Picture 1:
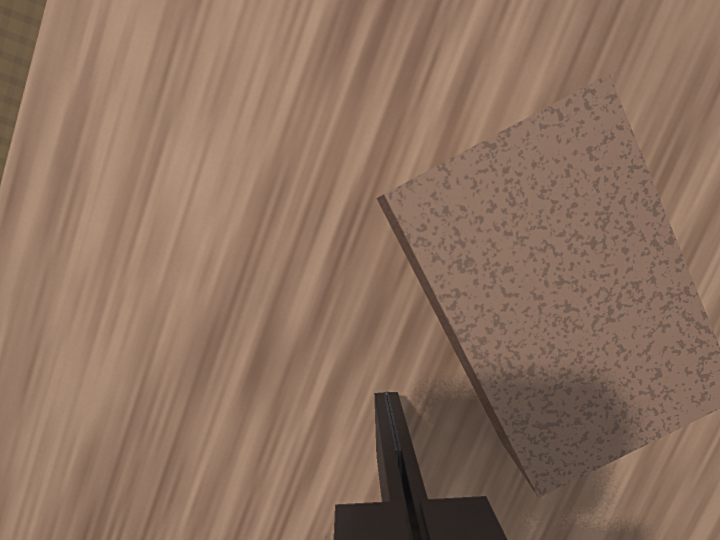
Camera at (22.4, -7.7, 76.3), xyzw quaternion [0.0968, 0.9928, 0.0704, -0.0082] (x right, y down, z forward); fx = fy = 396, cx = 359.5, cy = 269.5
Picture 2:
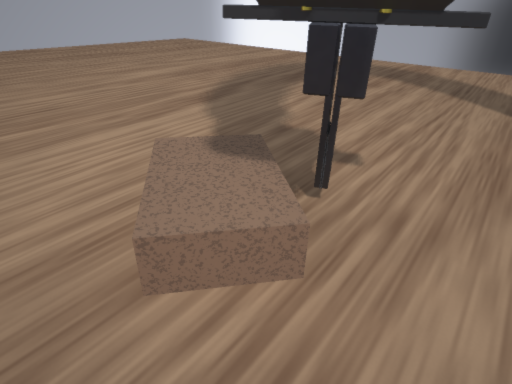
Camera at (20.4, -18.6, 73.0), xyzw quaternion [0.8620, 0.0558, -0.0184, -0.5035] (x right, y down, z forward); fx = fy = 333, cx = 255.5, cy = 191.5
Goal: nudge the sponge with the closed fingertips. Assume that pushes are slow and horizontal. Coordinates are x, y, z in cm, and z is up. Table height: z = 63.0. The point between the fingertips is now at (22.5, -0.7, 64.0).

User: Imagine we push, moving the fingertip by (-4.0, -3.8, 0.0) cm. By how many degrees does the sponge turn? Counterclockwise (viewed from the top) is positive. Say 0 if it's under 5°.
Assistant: -22

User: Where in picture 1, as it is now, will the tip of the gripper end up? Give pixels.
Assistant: (489, 290)

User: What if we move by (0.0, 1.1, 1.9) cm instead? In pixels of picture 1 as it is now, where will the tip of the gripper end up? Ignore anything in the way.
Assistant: (400, 491)

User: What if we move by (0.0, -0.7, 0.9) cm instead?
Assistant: (385, 418)
